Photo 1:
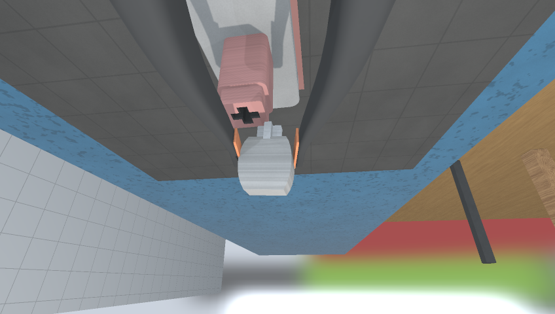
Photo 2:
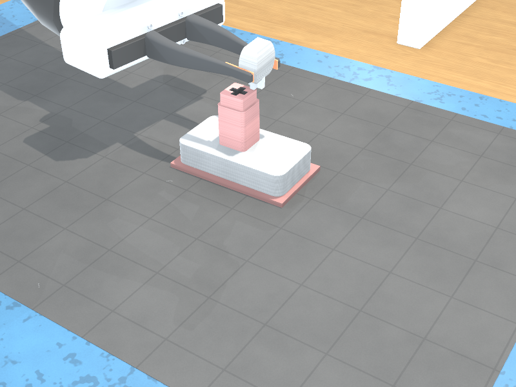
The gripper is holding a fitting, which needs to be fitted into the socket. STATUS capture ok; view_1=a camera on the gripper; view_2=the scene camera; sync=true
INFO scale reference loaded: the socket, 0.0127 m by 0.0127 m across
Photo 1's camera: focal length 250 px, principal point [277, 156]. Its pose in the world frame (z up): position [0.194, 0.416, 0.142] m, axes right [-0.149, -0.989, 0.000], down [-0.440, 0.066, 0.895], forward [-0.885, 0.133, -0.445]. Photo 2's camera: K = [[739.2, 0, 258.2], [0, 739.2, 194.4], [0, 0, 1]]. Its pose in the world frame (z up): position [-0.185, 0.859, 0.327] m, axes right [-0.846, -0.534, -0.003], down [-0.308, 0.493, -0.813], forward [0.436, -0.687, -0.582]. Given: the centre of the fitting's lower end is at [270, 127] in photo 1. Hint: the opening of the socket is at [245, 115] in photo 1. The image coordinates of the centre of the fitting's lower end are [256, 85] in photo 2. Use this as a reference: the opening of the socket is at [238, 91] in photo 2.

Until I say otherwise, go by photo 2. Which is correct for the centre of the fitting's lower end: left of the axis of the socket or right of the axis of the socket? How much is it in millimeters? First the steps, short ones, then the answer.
Tip at [256, 85], socket at [238, 91]
Gap along the axis ≈ 2.0 mm
Pushed straight in, it lands at [256, 88]
Its miss has a component of 18.0 px right
Scale that way ≈ 1.33 px/mm
Offset = 18.0 / 1.33 = 13.5 mm
=> right, 13.5 mm
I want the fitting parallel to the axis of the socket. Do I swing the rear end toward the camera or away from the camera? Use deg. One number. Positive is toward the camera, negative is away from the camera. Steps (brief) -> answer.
If it were straight, the fitting would be seen about 63° from end-on
It's seen about 58° from end-on
Its rear end leans 63 - 58 = 5° toward the camera, so its tip points away from the camera
=> -5
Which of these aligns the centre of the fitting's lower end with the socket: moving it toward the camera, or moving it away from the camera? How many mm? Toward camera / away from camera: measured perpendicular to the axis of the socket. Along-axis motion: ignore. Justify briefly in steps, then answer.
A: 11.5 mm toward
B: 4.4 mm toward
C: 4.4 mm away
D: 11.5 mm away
Photo 2: tip at [256, 85], socket at [238, 91]
Photo 1: tip at [270, 127], socket at [245, 115]
Let g be the gap along the axis, d the offset away from photo 2's camera, and s the offset to the right in photo 2
s ≈ 13.6 mm
In photo 2 it looks 3.7 mm out along the axis: 0.89 g + 0.46 d - 0.01 s = 3.7
In photo 1 it looks 4.7 mm out along the axis: 0.81 g - 0.45 d + 0.37 s = 4.7
Solving: g = 2.0 mm, d = 4.4 mm
=> B
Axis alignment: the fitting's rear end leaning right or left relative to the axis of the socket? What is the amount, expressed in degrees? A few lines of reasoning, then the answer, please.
Tip at [256, 85]
30 mm back along its center line: [257, 50]
If it were straight, that would be at [256, 49]
The difference has a component of 1.0 px right
At about 1.37 px/mm, that's 1.0 / 1.37 = 0.7 mm
Its rear end leans asin(0.7 / 30) = 1° that way, so its tip points left
=> right, 1 degree
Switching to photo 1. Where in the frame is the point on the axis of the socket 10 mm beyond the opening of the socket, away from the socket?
[244, 132]
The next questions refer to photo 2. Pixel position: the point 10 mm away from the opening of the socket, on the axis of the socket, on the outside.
[238, 79]
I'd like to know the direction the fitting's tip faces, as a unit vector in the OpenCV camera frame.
[-0.02, 0.76, 0.65]
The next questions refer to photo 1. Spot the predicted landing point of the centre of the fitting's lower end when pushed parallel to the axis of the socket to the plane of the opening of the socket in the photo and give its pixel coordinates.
[270, 123]
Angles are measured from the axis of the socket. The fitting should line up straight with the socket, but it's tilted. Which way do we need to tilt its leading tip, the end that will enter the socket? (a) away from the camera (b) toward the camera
a
